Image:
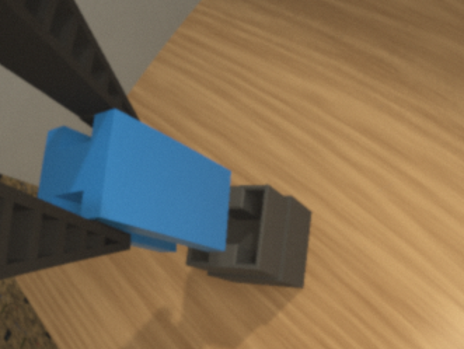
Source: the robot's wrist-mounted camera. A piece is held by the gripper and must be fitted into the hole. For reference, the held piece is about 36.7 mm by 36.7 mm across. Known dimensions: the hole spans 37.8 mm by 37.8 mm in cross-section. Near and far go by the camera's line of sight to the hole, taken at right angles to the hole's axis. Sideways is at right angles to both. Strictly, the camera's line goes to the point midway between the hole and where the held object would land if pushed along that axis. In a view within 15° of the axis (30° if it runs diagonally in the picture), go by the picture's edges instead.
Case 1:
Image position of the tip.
x=194, y=212
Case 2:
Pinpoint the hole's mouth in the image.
x=225, y=225
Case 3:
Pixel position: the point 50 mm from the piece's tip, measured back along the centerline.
x=118, y=185
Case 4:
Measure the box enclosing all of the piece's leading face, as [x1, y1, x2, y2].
[160, 172, 230, 252]
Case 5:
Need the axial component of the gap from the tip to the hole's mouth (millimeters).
25.2 mm
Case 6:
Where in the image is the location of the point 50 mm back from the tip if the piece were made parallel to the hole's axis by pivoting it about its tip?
x=122, y=180
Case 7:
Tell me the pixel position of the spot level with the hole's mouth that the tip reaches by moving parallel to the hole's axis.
x=221, y=225
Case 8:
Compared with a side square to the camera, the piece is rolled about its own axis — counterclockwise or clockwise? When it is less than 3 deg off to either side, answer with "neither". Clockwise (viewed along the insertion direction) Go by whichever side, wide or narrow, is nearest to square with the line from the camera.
counterclockwise
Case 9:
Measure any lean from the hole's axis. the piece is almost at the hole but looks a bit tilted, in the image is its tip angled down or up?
its tip is angled up.
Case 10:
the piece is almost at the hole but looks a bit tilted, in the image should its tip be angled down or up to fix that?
its tip should be angled down.
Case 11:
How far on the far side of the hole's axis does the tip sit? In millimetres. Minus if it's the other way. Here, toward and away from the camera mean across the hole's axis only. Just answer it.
2.2
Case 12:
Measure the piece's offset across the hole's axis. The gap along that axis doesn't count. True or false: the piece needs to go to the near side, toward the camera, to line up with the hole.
True
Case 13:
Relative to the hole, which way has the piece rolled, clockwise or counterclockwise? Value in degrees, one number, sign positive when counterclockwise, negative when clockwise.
2
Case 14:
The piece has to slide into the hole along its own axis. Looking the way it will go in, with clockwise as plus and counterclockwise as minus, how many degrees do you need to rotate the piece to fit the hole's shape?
+2°
